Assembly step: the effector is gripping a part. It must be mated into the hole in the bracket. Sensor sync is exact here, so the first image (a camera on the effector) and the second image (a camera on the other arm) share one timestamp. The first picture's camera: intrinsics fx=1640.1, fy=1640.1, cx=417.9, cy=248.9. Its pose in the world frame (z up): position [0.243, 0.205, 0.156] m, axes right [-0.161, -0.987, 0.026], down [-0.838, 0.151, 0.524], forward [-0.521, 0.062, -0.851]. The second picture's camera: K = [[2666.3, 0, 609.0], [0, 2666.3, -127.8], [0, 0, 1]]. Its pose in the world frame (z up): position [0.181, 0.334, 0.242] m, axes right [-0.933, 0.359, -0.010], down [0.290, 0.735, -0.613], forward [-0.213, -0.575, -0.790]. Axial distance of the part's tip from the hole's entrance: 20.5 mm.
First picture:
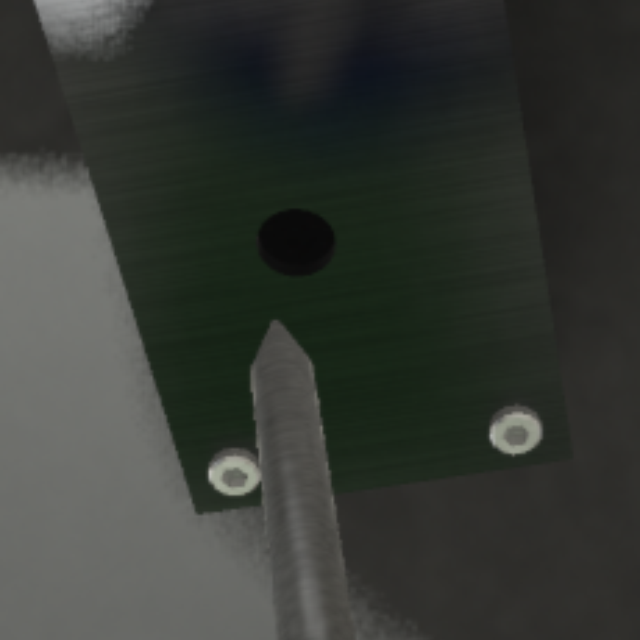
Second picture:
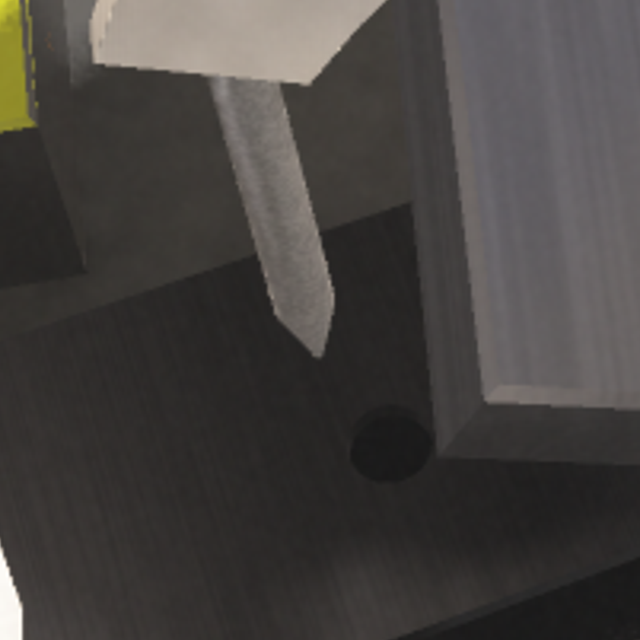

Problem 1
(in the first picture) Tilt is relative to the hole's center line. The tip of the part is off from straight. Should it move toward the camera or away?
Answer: toward
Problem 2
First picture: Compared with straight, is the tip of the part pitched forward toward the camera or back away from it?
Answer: The tip is pitched back away from the camera.
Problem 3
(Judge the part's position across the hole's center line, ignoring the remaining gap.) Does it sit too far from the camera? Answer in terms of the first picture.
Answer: No.
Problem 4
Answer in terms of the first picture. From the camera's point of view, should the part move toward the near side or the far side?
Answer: Toward the far side.
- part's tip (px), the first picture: (275,323)
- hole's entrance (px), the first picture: (296,243)
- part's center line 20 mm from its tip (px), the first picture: (293,465)
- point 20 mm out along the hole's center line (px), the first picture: (287,364)
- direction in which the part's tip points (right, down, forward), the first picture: [-0.14, -0.48, 0.86]
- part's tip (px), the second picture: (318,353)
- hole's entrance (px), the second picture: (390,443)
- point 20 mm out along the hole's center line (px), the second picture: (372,338)
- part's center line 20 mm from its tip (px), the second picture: (279,210)
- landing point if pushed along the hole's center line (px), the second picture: (340,461)
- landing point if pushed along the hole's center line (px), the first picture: (286,201)
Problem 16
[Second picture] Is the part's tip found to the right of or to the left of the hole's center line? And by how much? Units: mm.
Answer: 5 mm left
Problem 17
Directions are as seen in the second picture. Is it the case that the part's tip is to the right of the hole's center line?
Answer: no
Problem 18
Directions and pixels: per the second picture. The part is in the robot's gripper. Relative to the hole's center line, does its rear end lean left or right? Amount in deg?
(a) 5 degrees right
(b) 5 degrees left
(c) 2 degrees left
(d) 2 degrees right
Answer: c
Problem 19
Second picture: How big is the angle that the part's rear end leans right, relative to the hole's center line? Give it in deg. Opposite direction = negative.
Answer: -2
